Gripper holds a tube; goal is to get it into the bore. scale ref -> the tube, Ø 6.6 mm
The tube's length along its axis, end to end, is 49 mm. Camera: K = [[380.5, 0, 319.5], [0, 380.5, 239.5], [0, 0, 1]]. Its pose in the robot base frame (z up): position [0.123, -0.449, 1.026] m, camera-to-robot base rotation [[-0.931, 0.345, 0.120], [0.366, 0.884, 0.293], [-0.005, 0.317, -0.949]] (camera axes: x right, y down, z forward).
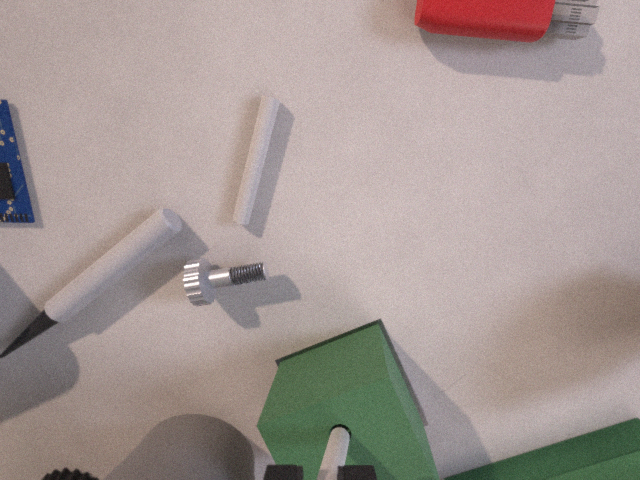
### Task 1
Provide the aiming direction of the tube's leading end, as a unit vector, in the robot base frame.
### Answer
[-0.03, 0.38, -0.93]
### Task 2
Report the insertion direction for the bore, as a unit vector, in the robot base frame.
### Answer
[-0.01, 0.17, -0.99]
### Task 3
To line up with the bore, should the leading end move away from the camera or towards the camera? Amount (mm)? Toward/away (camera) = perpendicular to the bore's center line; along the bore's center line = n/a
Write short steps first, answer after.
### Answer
Leading end at (339, 437), bore at (340, 434)
Gap along the axis ≈ 1.8 mm
Pushed straight in, it lands at (340, 433)
Its miss has a component of 0.5 px towards the camera
Scale that way ≈ 2.62 px/mm
Offset = 0.5 / 2.62 = 0.2 mm
Answer: away, 0.2 mm
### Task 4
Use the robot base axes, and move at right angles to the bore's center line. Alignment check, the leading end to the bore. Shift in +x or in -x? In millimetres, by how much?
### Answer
0.0 mm
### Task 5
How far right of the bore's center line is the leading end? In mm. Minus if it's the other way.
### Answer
-0.1
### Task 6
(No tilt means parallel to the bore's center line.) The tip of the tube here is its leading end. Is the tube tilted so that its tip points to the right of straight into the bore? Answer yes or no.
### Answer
yes
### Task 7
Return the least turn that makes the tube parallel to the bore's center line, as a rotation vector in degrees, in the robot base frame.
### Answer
[-12, -1, 0]
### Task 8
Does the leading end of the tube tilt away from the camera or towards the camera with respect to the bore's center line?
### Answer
away
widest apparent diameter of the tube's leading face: 20 px
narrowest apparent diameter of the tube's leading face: 19 px
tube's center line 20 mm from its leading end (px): (331, 470)
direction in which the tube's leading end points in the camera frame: [0.17, 0.03, 0.98]
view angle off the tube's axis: 27°
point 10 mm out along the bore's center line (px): (339, 455)
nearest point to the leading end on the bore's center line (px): (340, 437)
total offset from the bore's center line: 0.2 mm
